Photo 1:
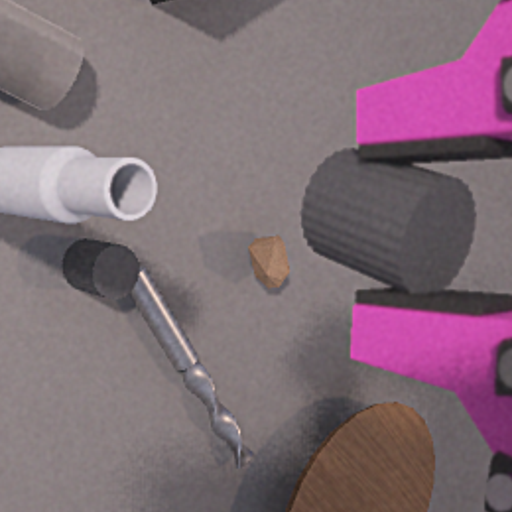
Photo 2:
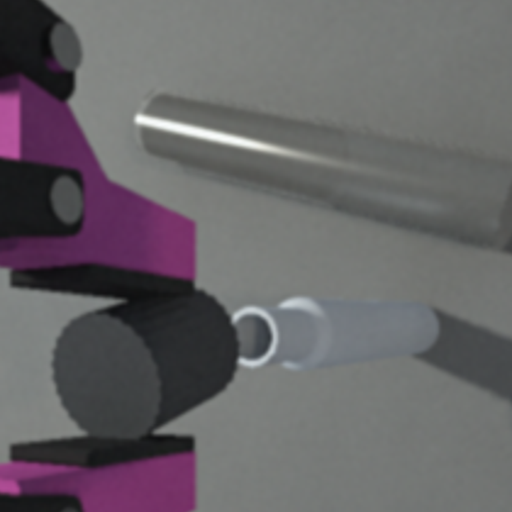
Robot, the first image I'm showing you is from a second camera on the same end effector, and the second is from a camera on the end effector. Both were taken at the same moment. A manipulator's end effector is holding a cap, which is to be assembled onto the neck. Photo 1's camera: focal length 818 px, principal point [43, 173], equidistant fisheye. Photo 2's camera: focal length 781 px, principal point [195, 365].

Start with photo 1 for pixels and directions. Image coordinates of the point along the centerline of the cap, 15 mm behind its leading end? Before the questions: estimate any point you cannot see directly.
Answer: [414, 229]
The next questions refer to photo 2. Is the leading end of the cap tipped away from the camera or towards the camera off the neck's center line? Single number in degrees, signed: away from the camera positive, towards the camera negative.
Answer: -1
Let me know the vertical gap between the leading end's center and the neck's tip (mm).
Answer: 41.3 mm
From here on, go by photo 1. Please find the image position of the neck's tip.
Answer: [131, 189]
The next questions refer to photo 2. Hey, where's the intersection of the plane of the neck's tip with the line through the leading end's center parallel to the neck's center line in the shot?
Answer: [306, 336]
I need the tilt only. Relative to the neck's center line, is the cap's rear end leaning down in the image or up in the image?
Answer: down
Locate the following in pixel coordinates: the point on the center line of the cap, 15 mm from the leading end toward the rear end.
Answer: [126, 370]
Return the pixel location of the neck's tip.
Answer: [251, 337]
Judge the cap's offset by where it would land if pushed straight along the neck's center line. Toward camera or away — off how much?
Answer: 11.9 mm toward the camera.
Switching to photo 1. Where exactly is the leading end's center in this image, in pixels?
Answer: [341, 203]
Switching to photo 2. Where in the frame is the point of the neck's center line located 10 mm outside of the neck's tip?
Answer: [225, 338]
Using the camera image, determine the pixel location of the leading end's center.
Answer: [188, 343]
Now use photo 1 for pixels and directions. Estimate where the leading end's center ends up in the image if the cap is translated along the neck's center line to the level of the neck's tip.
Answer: [182, 192]
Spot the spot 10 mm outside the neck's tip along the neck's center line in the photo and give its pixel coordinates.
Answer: [162, 191]
